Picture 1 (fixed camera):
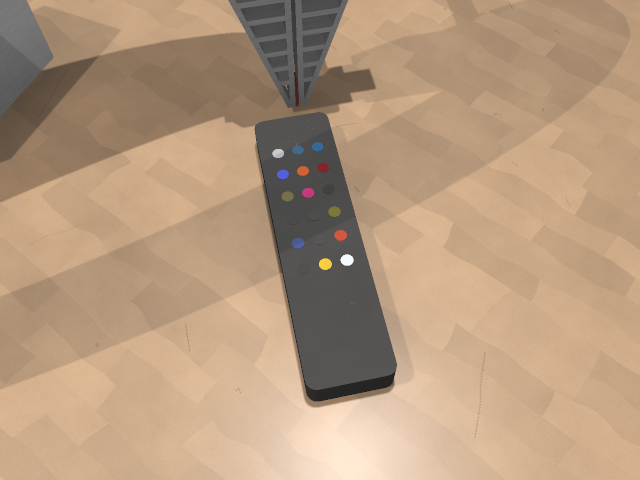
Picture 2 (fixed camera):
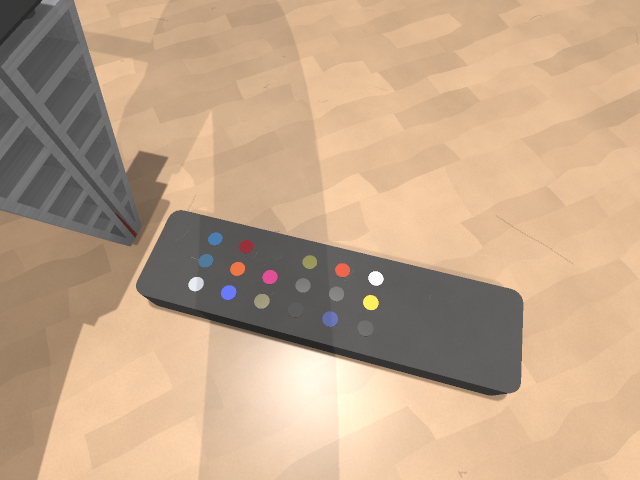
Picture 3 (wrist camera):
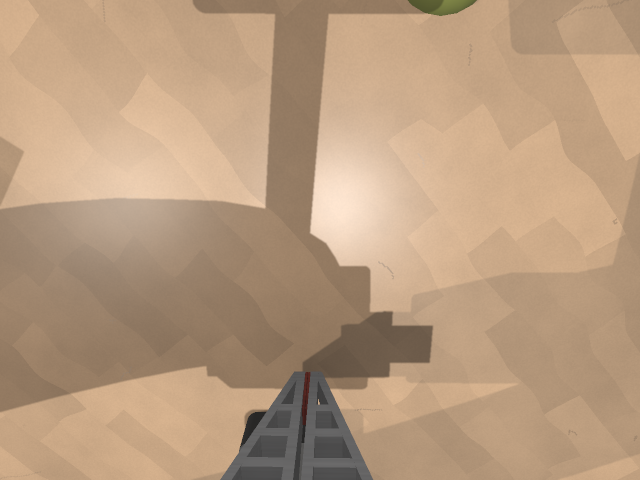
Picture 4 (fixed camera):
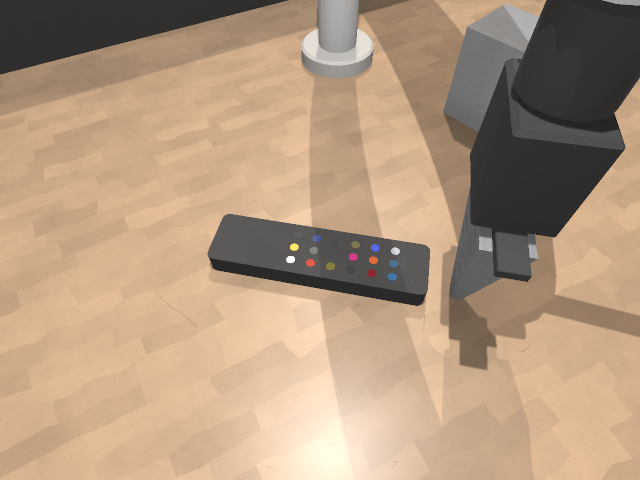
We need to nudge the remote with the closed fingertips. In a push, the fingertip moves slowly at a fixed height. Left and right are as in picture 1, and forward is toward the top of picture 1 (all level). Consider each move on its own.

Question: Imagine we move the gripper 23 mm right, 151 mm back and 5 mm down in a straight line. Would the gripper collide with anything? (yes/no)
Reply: yes

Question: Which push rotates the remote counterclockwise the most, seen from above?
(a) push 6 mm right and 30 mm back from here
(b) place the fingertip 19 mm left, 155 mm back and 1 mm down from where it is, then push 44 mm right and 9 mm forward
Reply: (b)

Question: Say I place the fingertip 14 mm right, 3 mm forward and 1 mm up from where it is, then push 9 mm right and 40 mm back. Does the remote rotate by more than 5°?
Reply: No.

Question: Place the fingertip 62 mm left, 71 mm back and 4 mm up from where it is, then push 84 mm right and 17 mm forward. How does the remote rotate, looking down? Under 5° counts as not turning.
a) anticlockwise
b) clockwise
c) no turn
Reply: b
